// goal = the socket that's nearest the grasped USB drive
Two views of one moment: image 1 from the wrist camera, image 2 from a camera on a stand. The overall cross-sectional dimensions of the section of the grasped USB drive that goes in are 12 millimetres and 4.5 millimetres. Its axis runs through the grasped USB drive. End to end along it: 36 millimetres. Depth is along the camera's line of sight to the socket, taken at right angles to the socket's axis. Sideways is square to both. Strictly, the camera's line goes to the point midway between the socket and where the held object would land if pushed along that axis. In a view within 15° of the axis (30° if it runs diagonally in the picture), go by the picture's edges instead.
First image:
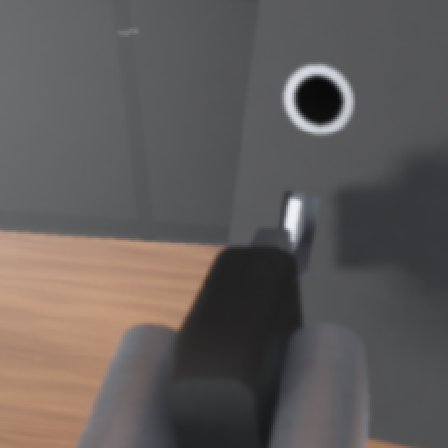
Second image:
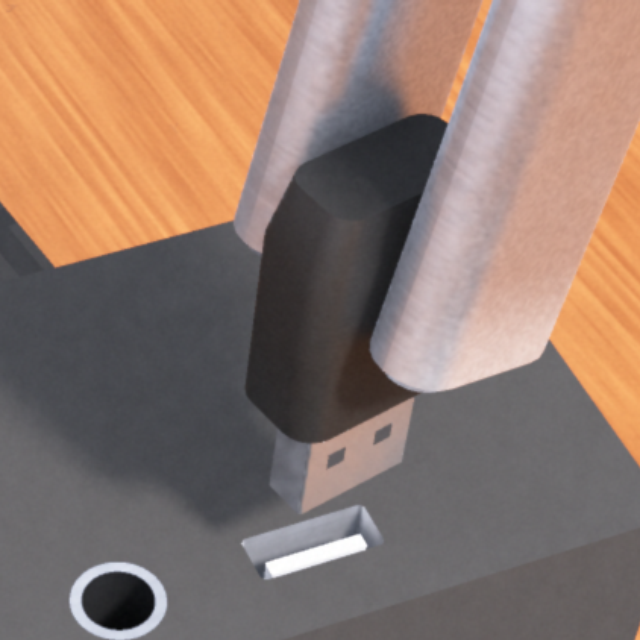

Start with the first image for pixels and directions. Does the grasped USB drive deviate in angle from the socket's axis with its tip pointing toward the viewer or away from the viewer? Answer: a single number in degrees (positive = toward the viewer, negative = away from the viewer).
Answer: 2

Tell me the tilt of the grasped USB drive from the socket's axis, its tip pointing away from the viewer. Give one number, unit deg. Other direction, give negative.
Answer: -2

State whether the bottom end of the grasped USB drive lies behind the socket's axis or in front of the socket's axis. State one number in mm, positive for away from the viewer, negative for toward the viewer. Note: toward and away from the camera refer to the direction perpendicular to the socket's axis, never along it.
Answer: 1.1

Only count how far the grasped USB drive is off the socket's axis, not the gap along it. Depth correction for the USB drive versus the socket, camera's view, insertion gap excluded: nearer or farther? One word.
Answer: nearer

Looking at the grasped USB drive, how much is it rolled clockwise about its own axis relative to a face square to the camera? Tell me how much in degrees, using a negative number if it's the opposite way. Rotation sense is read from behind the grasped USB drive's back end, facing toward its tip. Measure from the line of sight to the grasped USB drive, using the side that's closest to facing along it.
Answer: -22

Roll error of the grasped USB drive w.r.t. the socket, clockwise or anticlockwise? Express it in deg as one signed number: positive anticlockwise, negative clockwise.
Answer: 14

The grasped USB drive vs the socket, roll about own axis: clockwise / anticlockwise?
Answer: anticlockwise

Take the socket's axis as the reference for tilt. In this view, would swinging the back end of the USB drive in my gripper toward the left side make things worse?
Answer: No

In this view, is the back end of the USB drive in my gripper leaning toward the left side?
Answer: No

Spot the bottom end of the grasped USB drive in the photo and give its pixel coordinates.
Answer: (278,269)

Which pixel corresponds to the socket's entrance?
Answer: (295,234)

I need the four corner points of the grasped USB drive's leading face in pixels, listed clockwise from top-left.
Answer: (256,227), (291,227), (299,308), (266,308)

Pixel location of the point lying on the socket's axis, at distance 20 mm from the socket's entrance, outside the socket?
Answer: (268,297)

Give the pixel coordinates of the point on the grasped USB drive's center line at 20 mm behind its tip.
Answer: (250,351)

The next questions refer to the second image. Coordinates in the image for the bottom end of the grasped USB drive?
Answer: (335,474)

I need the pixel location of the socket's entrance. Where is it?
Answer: (313,541)

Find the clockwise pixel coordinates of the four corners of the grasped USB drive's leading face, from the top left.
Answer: (267,485), (371,432), (403,462), (298,517)

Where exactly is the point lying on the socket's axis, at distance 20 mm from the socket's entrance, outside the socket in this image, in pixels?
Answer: (334,397)

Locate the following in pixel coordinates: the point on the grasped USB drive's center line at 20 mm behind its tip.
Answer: (363,312)

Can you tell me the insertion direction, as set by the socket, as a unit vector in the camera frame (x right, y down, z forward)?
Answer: [-0.01, 0.65, 0.76]

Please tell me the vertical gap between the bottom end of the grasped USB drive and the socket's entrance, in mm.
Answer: 9.8

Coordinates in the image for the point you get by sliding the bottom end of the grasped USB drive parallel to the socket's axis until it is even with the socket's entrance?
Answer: (325,542)

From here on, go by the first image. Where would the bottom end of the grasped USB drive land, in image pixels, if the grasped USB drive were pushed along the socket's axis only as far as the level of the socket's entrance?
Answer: (291,240)
